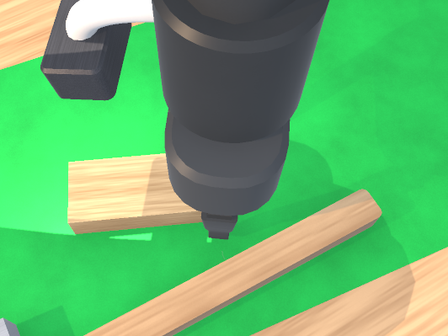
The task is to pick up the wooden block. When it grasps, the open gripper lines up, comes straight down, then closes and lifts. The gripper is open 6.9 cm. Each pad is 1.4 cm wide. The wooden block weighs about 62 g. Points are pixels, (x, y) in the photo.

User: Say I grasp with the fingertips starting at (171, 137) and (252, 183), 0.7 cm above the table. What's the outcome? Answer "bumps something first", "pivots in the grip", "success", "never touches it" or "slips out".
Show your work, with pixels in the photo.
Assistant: Way in: clear.
The fingers overlap it by 1.5 cm from their tips.
They meet a corner or a slope.
That's too steep for friction to hold.
Answer: slips out
